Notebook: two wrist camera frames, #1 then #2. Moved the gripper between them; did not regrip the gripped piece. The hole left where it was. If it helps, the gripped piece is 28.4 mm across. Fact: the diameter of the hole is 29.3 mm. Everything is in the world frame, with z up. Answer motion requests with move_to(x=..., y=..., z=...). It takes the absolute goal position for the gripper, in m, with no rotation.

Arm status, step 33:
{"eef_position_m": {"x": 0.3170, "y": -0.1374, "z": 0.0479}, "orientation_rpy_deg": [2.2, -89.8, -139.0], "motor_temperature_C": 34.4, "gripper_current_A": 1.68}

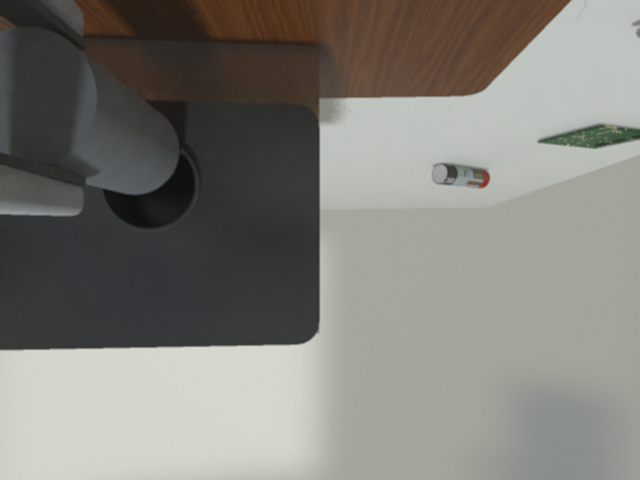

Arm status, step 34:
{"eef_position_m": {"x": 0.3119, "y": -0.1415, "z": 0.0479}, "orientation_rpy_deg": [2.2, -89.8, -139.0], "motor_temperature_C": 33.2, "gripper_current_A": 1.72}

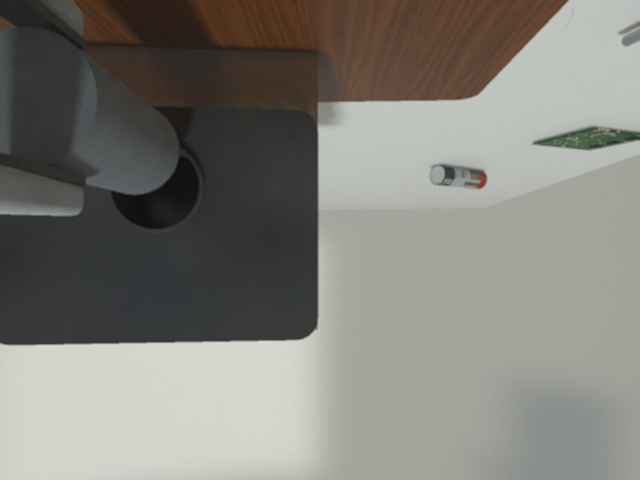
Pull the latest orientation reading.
[2.2, -89.8, -139.0]
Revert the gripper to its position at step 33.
move_to(x=0.3170, y=-0.1374, z=0.0479)
